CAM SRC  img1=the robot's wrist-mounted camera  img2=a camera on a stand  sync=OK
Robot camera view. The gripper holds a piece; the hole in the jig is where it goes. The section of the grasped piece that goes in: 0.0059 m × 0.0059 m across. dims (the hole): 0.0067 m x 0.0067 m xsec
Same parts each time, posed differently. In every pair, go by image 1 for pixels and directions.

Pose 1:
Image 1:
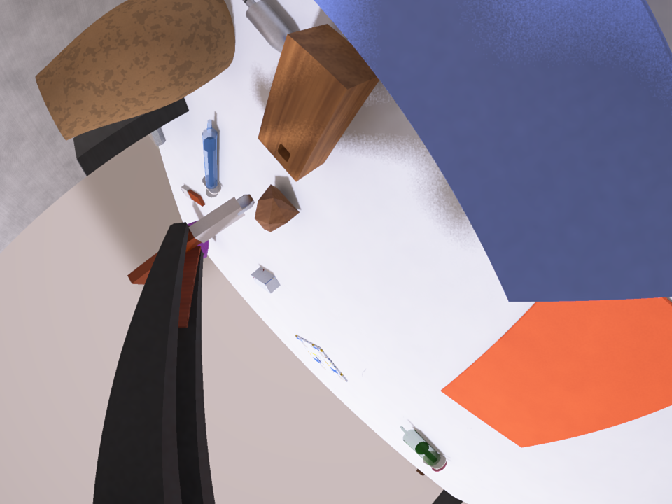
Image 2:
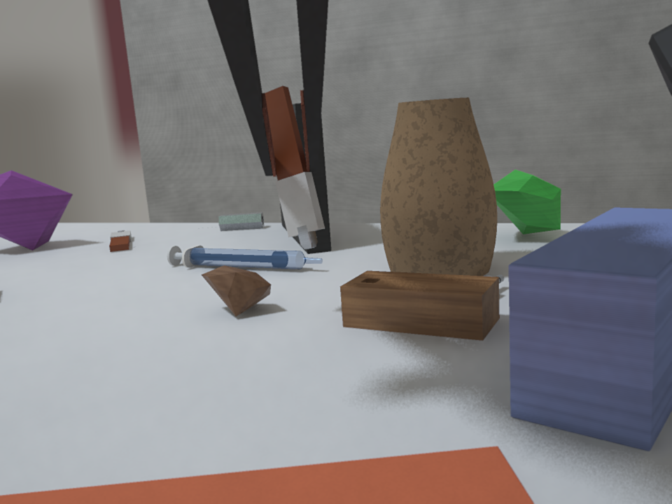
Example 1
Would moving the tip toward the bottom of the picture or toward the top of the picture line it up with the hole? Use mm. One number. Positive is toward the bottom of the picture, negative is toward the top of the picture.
-9.1
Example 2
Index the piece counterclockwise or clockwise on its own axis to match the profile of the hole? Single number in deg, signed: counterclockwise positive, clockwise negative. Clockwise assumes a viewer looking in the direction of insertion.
-1
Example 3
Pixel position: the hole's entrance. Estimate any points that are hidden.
(283, 152)
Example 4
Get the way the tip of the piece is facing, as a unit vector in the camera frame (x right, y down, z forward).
[0.81, -0.55, 0.19]
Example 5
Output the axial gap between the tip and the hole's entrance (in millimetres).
13.0 mm

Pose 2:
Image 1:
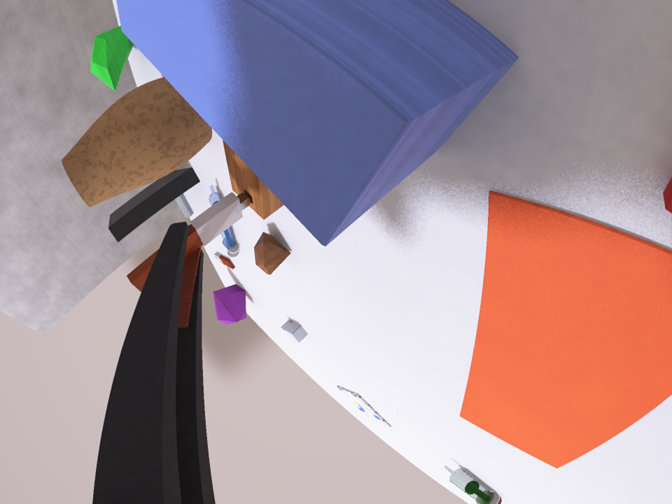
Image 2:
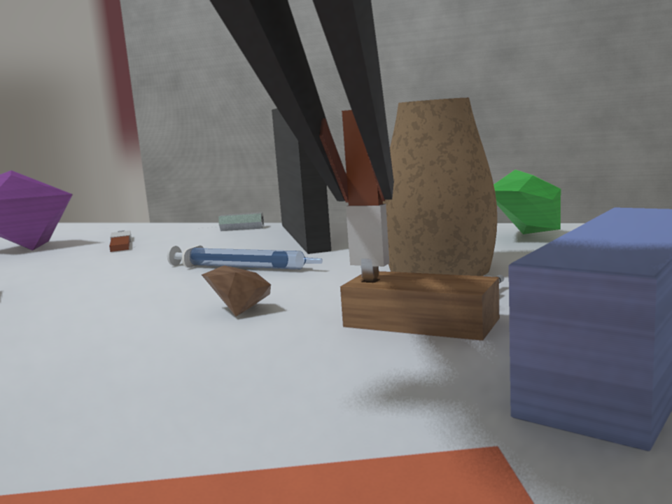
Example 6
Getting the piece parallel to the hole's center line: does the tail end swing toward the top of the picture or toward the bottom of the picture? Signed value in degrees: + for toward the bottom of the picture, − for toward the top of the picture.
0
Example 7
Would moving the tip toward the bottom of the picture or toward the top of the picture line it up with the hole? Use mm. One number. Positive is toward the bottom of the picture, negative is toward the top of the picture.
-0.1
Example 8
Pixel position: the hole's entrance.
(248, 196)
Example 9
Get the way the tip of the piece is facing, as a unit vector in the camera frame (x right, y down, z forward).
[0.67, -0.61, 0.42]
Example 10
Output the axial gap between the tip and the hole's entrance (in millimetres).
0.2 mm

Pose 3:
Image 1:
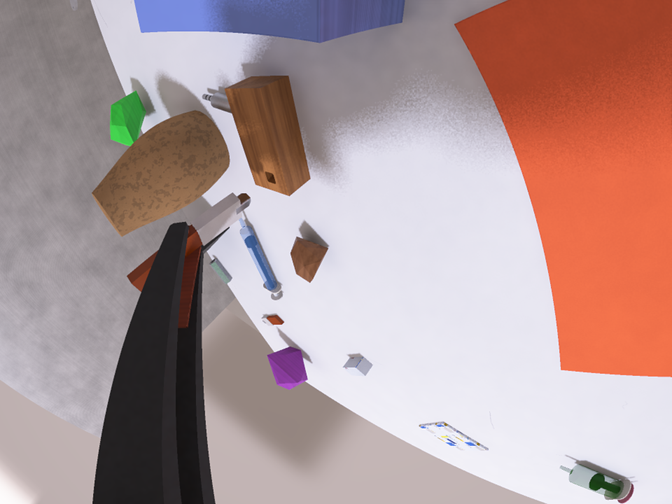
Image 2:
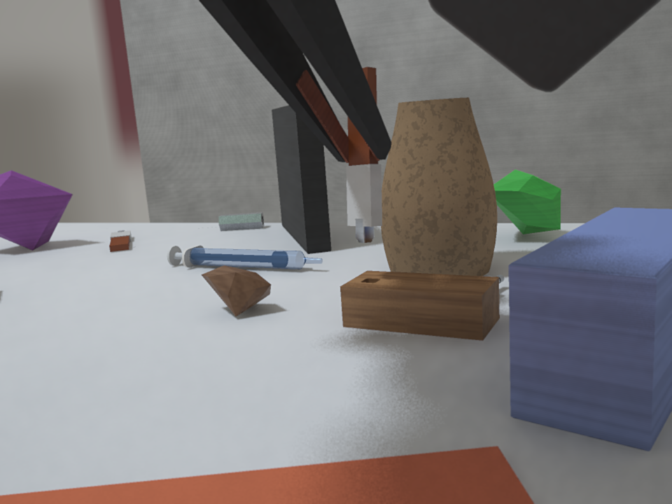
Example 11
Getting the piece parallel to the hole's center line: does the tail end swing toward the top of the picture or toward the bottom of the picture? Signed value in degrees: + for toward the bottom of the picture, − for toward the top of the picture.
3
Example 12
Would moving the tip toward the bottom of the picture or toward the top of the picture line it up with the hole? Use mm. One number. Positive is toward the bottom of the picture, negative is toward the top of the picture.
-1.1
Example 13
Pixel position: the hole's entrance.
(270, 177)
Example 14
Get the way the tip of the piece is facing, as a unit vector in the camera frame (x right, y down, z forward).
[0.67, -0.60, 0.43]
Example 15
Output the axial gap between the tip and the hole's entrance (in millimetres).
15.8 mm

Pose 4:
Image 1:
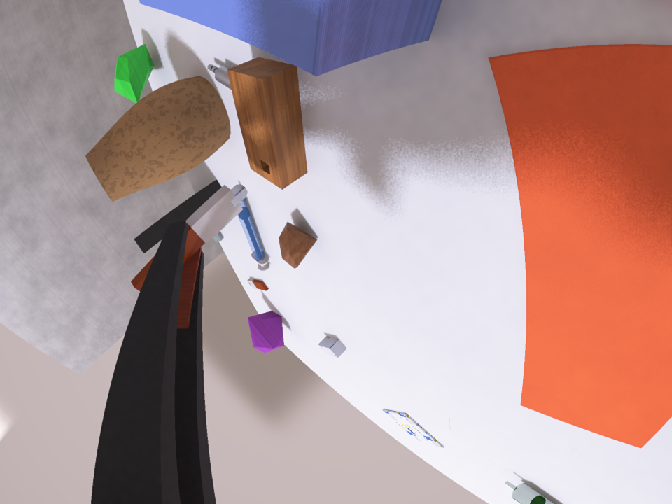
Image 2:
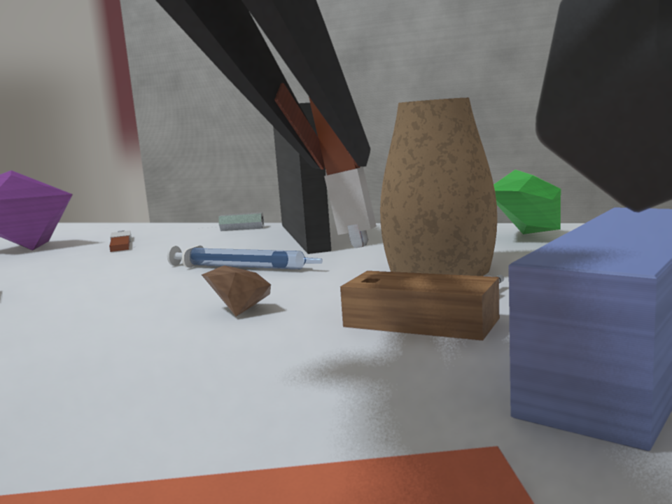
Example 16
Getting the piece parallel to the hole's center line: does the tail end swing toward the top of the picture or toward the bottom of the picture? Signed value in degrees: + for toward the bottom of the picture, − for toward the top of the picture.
-8
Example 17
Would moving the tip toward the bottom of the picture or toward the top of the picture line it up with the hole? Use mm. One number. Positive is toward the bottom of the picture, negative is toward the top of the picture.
-2.7
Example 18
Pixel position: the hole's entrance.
(265, 167)
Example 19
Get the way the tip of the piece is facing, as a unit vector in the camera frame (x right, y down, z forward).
[0.65, -0.70, 0.29]
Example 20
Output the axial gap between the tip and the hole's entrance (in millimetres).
14.2 mm

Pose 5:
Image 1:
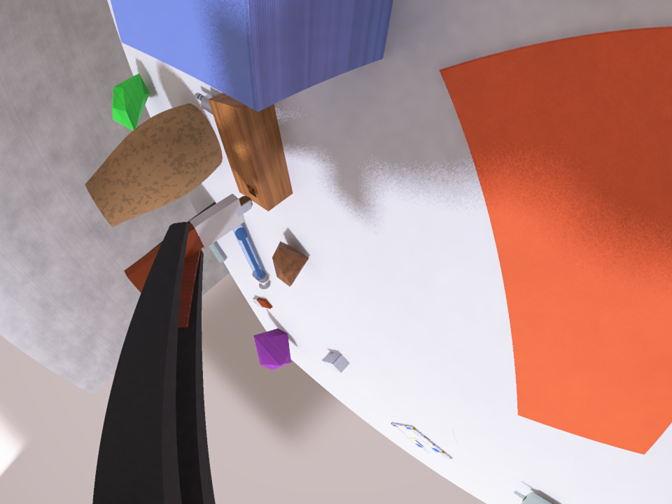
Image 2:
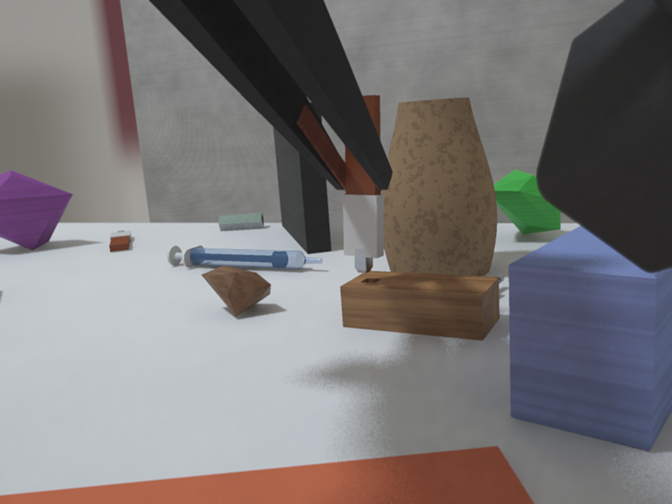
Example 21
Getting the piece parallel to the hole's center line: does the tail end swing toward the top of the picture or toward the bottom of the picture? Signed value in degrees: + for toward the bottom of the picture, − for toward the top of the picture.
3
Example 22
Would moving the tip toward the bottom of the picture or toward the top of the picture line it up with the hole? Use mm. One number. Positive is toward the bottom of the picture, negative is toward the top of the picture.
-3.7
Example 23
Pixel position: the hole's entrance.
(251, 190)
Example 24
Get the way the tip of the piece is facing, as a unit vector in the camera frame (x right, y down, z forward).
[0.70, -0.56, 0.44]
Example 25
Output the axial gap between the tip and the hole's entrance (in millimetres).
5.0 mm

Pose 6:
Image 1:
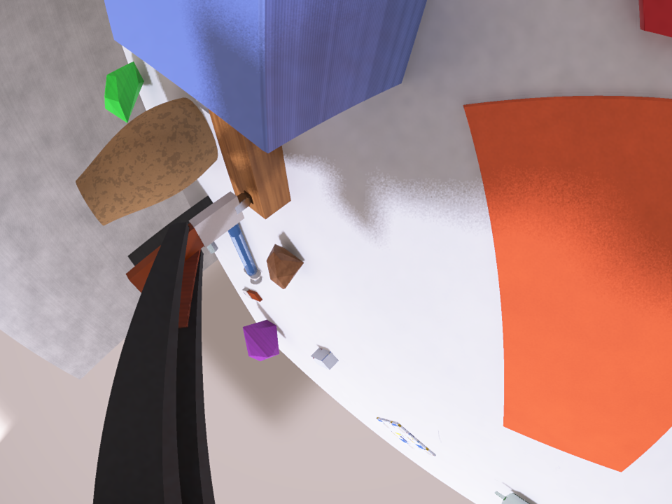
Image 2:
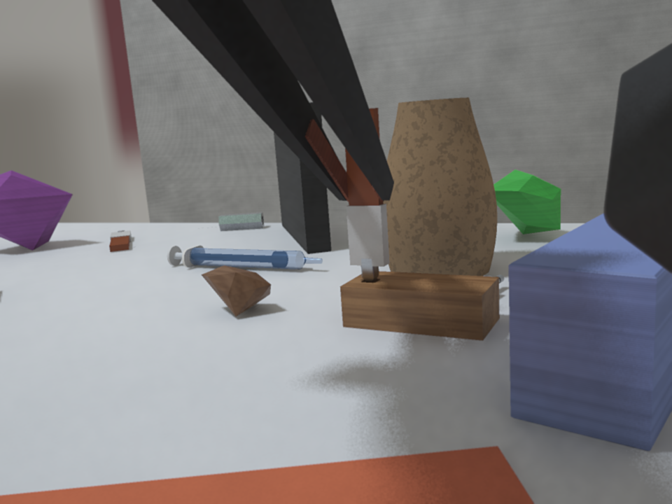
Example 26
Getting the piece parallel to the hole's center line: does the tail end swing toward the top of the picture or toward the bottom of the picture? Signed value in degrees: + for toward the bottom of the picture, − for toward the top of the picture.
0
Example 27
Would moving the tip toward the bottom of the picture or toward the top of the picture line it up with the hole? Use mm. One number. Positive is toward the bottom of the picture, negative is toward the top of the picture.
0.0
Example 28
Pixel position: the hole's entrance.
(248, 197)
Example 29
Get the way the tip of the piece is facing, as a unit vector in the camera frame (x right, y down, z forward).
[0.67, -0.60, 0.43]
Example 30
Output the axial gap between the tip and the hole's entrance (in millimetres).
0.1 mm
